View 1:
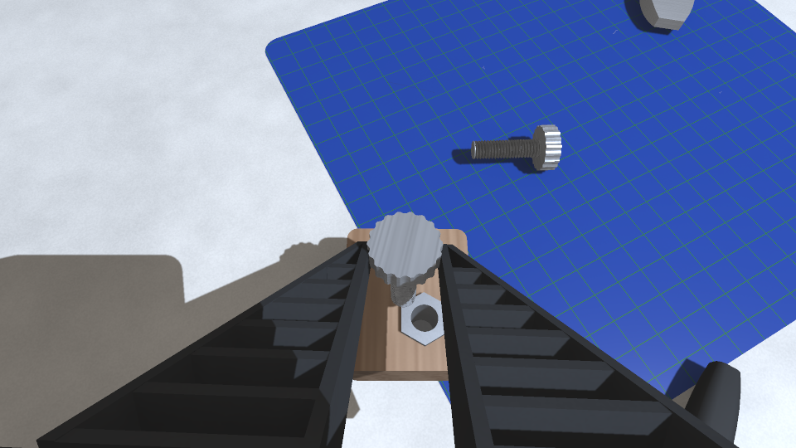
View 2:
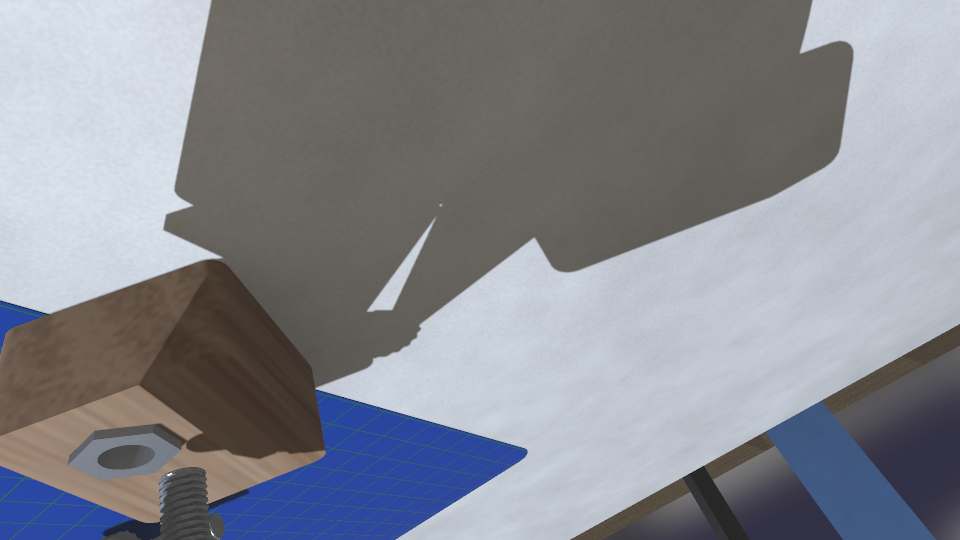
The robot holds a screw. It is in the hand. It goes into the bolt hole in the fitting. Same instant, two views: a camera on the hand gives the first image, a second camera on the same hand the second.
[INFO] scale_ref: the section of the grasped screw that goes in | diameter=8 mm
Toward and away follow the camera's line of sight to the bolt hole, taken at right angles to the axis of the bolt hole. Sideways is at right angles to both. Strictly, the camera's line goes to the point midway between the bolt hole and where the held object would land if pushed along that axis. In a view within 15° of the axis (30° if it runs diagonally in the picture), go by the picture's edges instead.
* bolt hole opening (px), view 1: (424, 317)
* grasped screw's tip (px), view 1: (403, 296)
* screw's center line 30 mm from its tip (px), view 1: (404, 251)
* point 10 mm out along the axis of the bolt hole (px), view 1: (426, 309)
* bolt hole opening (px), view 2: (126, 457)
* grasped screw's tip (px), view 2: (182, 475)
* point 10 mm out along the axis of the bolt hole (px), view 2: (122, 512)
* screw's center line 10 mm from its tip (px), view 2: (185, 531)
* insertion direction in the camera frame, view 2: [-0.33, -0.71, 0.62]
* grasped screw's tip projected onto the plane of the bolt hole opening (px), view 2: (182, 454)
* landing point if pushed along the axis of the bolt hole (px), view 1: (403, 300)
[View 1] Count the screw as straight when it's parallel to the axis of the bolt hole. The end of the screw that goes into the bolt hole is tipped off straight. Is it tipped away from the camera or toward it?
toward
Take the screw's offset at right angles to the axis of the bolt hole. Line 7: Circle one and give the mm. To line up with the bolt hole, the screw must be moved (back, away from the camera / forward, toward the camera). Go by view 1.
Forward, toward the camera, 4.7 mm
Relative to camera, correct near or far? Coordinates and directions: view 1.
Near
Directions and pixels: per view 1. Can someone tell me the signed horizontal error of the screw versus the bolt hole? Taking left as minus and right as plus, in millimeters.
-7.7 mm
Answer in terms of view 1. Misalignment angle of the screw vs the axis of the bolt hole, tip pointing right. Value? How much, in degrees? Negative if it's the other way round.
+1.3
